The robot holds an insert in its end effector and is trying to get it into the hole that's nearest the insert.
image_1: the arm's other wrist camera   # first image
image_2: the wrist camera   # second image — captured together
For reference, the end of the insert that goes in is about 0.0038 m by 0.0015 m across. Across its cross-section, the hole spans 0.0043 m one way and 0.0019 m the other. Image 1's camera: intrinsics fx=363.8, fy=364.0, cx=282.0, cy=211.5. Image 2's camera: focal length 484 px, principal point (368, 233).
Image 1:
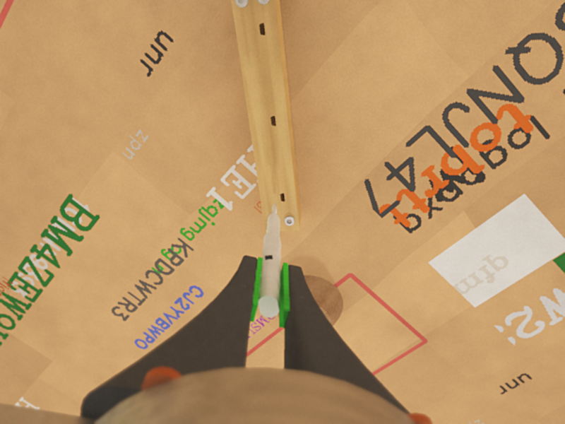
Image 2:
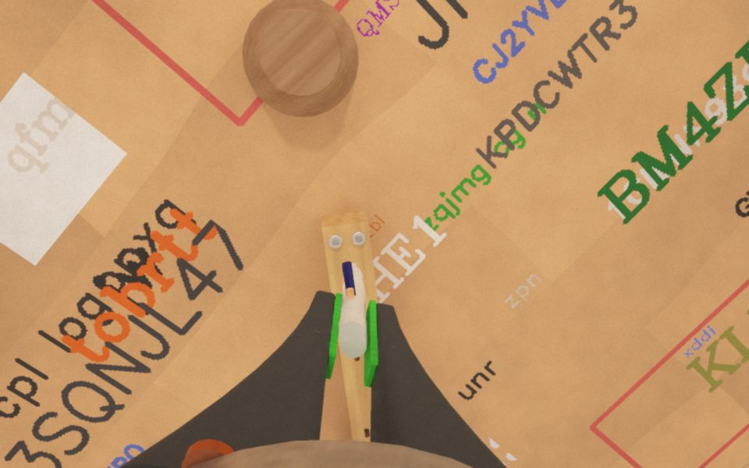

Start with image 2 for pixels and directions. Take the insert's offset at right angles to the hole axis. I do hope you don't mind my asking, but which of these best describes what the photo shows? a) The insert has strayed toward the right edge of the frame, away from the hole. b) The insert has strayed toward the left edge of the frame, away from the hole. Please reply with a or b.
a
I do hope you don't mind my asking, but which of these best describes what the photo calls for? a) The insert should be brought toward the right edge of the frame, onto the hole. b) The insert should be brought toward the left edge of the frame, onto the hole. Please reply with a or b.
b
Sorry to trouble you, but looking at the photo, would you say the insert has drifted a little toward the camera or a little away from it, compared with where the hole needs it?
toward
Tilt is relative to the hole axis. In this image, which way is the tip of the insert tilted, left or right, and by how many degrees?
Right, 4.1 degrees
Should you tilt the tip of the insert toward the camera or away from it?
toward
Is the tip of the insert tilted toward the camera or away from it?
away
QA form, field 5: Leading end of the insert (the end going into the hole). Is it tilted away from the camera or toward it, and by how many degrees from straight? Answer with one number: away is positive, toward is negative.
5.7°
